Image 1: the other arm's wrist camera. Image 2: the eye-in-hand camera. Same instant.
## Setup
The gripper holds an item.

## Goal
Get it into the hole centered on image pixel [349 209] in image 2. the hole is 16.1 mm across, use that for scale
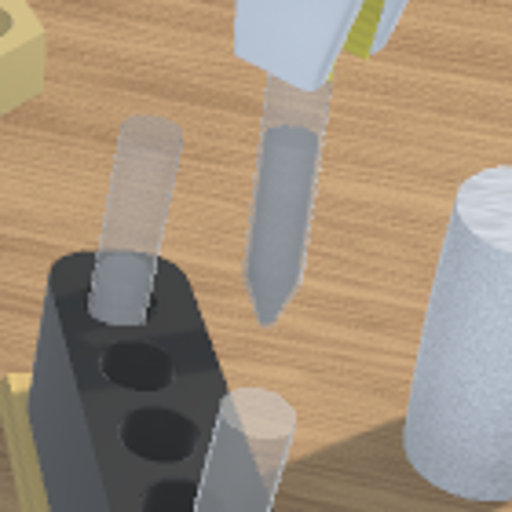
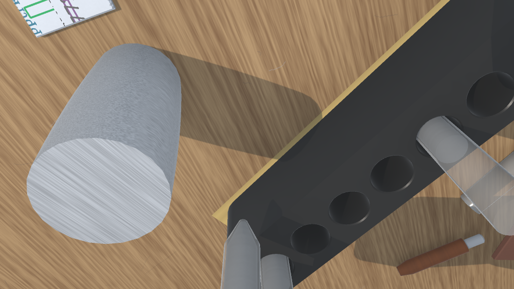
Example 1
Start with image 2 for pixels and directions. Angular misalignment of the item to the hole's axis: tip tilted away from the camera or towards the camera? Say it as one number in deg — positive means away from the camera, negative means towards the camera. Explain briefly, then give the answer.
If it were straight, the item would be seen about 40° from end-on
It's seen about 48° from end-on
Its rear end leans 48 - 40 = 8° away from the camera, so its tip points towards the camera
=> -8
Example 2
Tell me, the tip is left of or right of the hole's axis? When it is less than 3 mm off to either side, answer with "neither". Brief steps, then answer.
Tip at [243, 222], hole at [349, 209]
Gap along the axis ≈ 3.8 mm
Pushed straight in, it lands at [242, 215]
Its miss has a component of 105.7 px left
Scale that way ≈ 2.59 px/mm
Offset = 105.7 / 2.59 = 40.8 mm
=> left
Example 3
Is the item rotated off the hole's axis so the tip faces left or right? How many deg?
4° right
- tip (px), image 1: [265, 324]
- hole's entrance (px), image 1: [159, 432]
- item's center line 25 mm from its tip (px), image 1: [280, 220]
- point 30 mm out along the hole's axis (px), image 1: [187, 314]
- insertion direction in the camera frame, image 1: [-0.15, 0.76, 0.63]
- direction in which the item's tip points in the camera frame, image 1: [-0.07, 0.84, 0.55]
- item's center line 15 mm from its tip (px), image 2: [241, 254]
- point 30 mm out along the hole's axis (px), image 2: [374, 268]
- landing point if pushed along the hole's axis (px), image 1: [261, 338]
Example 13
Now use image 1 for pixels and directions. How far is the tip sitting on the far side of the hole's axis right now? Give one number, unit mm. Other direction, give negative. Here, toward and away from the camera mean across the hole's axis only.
38.3
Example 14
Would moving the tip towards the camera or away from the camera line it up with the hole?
towards
